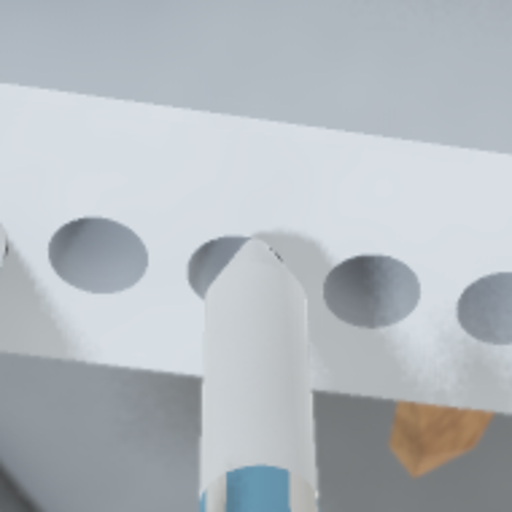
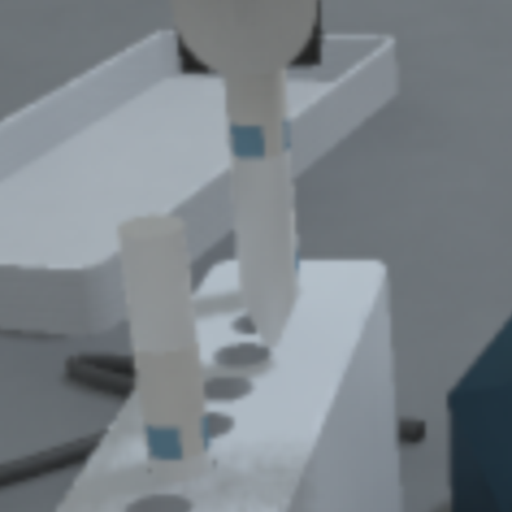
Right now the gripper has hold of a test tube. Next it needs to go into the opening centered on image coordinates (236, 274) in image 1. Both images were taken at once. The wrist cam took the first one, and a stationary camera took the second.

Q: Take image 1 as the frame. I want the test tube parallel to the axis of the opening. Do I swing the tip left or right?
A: right
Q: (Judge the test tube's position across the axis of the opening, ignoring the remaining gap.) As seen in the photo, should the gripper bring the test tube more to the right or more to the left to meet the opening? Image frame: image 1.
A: It should bring it more to the left.
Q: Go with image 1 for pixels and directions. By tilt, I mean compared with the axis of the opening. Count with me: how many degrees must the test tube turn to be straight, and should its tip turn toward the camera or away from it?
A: 2.5 degrees, toward the camera.
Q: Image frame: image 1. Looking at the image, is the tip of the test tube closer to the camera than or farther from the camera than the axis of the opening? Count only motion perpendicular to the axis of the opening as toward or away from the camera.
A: closer
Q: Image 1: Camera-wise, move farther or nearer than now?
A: Farther
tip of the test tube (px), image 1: (255, 248)
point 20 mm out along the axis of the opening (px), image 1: (224, 399)
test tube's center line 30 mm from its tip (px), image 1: (257, 440)
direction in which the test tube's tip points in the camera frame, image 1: [-0.06, -0.62, 0.79]
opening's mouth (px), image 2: (241, 354)
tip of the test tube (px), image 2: (271, 344)
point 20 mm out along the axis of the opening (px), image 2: (231, 255)
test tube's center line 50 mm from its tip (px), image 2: (255, 85)
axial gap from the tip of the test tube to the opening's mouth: 2.9 mm
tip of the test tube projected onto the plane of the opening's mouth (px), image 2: (273, 358)
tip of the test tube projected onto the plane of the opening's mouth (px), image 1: (256, 232)
